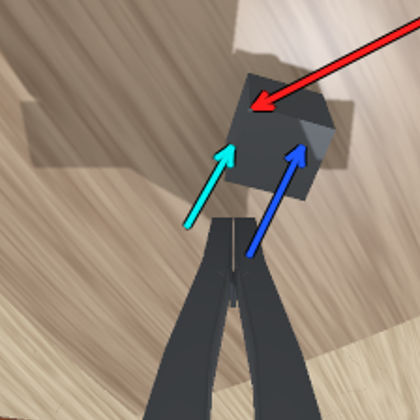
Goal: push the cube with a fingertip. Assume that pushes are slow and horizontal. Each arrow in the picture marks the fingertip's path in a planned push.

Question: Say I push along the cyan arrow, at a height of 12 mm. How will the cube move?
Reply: It slides, and turns clockwise by about 25° (seen from above).
